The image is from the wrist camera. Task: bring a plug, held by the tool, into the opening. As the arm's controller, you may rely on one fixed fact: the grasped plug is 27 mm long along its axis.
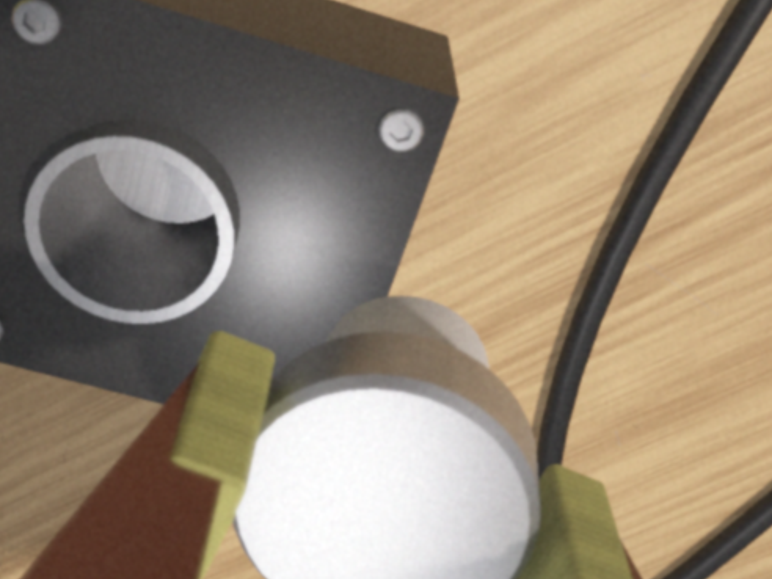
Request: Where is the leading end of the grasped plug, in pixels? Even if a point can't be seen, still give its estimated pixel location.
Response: (404, 370)
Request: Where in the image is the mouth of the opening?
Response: (129, 234)
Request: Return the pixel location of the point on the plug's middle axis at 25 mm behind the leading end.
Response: (382, 506)
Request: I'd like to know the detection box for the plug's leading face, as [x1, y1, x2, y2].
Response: [322, 295, 488, 442]
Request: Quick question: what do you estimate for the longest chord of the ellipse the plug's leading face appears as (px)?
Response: 168 px
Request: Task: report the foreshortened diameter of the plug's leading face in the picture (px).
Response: 145 px
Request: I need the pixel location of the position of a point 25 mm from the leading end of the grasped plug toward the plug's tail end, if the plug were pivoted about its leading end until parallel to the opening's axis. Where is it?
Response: (407, 518)
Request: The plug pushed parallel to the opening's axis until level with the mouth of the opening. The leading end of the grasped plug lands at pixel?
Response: (403, 333)
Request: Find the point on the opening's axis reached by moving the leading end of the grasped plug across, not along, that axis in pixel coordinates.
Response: (112, 266)
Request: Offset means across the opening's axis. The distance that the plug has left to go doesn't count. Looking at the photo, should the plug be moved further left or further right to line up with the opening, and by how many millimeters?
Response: Further left, 35 mm
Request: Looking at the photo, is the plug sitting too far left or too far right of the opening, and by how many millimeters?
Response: Too far right, 35 mm
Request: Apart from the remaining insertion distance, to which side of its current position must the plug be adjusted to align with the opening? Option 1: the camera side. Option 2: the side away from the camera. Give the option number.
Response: 1
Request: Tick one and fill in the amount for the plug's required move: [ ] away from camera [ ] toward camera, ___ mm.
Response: Toward camera, 6 mm
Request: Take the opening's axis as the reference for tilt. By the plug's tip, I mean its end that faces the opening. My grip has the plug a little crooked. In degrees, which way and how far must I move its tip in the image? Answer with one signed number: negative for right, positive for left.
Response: 6.0°
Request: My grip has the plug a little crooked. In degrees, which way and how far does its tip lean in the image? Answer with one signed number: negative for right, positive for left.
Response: -6.0°
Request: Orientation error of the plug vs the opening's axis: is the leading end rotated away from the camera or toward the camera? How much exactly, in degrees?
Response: Away, 1.7°
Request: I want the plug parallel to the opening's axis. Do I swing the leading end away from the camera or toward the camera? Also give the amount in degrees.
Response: Toward, 1.7°
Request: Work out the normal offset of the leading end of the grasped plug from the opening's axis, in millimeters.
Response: 35 mm
